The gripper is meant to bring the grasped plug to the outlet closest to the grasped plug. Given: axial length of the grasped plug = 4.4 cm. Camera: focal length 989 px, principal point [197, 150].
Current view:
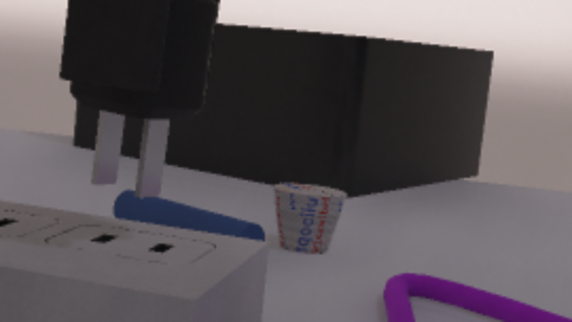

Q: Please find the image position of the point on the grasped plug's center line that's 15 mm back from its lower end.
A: [133, 120]
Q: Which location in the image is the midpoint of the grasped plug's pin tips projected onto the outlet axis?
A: [136, 196]
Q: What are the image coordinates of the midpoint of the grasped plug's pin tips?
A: [125, 190]
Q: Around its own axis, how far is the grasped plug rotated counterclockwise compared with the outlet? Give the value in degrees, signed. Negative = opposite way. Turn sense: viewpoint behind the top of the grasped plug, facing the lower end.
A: -22
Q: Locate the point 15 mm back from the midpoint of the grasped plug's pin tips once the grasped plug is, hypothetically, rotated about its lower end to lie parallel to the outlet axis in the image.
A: [131, 120]
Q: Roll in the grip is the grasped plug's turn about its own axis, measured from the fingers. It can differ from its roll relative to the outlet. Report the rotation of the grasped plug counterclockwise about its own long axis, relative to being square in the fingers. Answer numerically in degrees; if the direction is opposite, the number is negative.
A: -22
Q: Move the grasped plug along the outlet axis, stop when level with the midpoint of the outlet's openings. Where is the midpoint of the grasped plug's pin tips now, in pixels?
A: [121, 236]
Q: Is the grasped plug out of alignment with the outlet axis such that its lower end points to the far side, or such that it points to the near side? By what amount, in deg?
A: 1 degree to the far side
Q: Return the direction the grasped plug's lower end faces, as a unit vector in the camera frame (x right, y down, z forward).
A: [-0.13, 0.98, 0.13]
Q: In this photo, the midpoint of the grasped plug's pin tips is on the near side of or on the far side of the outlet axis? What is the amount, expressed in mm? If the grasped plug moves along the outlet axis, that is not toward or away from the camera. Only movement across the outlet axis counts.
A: 6 mm to the far side
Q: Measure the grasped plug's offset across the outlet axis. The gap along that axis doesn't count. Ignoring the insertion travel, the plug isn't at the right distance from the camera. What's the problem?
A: It's too far from the camera.
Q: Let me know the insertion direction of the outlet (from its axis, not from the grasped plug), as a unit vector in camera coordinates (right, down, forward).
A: [-0.09, 0.99, 0.12]
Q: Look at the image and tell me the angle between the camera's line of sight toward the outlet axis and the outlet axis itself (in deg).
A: 78
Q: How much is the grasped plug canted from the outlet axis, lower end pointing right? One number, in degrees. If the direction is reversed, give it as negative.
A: -2
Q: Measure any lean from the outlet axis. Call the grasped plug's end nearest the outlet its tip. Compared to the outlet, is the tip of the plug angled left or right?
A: Left.
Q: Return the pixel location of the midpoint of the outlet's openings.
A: [132, 243]
